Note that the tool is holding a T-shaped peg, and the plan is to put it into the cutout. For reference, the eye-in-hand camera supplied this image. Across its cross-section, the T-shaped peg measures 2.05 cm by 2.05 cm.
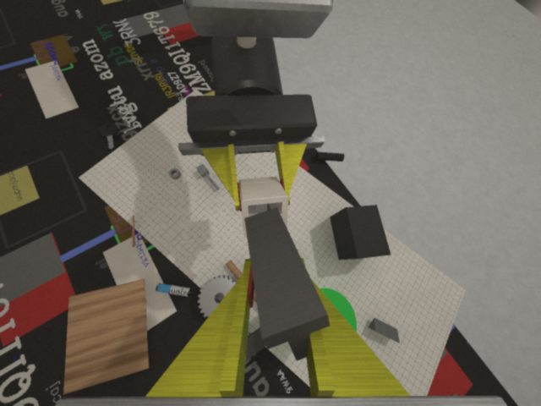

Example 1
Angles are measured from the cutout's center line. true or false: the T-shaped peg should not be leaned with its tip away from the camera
true

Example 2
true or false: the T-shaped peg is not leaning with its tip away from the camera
false

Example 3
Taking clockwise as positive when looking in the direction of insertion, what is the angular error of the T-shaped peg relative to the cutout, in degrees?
-14°

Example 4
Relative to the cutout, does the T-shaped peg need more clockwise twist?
Yes.

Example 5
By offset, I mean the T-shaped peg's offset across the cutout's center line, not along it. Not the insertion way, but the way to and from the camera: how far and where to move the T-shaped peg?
5.2 mm farther from the camera

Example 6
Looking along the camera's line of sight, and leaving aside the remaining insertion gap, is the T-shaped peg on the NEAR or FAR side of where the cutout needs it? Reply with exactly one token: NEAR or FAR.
NEAR

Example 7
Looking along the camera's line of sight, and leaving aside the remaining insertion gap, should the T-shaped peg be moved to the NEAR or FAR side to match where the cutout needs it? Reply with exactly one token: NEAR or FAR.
FAR

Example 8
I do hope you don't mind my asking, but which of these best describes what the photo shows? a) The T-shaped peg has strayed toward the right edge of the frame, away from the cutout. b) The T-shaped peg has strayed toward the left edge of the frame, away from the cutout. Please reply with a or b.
b

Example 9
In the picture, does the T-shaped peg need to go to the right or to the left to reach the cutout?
It needs to go to the right.
